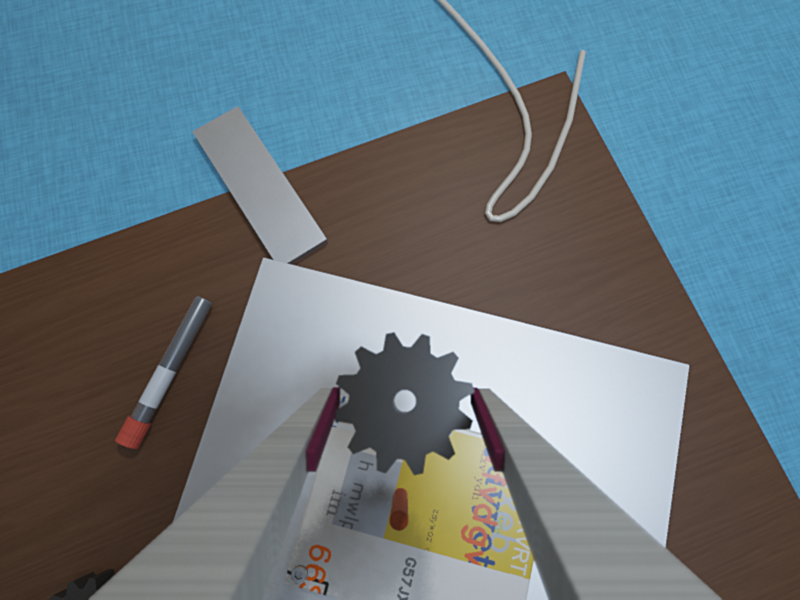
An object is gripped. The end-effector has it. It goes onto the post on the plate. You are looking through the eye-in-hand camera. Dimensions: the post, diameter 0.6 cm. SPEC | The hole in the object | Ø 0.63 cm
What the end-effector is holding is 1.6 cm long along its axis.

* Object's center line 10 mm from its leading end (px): [404, 401]
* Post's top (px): [398, 520]

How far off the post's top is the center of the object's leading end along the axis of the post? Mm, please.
Can't tell exactly from nearly end-on: roughly 3 to 22 mm. A side view would help.

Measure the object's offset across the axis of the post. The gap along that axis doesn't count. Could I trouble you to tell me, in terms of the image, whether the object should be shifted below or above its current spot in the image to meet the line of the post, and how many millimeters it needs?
Below, 36.0 mm

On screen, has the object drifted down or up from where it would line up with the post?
Up

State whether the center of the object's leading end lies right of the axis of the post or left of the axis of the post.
Right

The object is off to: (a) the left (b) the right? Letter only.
b
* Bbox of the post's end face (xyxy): [391, 512, 406, 529]
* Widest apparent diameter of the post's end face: 17 px
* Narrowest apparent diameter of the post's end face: 15 px
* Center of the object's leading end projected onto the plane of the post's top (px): [405, 403]
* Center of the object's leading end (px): [405, 400]
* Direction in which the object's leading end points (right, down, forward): [0.02, 0.17, 0.98]

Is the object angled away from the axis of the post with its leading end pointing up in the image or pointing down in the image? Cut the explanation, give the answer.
Up

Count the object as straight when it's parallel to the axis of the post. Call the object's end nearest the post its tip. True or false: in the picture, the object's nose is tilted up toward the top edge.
True
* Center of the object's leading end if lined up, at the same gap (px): [398, 530]
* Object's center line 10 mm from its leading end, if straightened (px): [405, 399]
